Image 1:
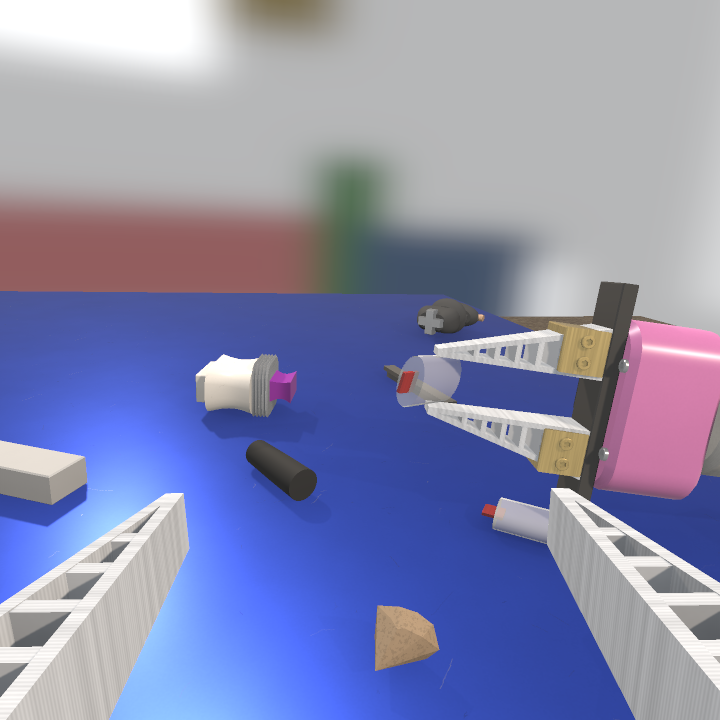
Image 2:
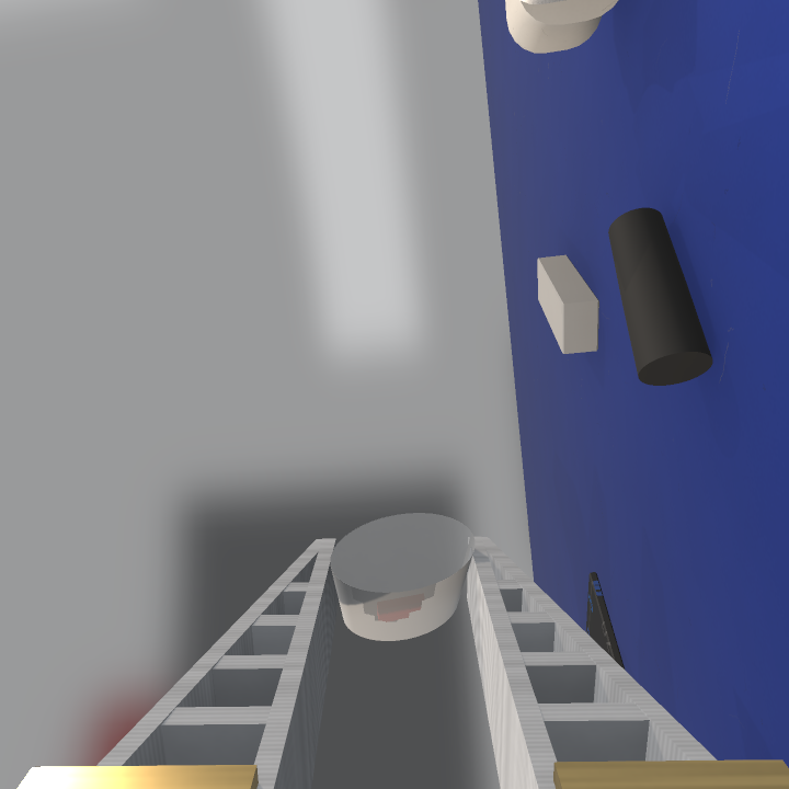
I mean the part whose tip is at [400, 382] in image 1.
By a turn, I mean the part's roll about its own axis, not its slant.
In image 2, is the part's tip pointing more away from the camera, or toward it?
away
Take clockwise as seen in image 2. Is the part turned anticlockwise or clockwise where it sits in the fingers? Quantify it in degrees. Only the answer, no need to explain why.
10.1 degrees anticlockwise
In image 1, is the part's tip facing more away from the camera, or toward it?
toward
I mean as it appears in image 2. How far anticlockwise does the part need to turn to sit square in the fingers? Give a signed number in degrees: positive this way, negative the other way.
-10.1
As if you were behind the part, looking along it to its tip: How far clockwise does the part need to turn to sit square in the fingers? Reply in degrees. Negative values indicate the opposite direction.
+10.1
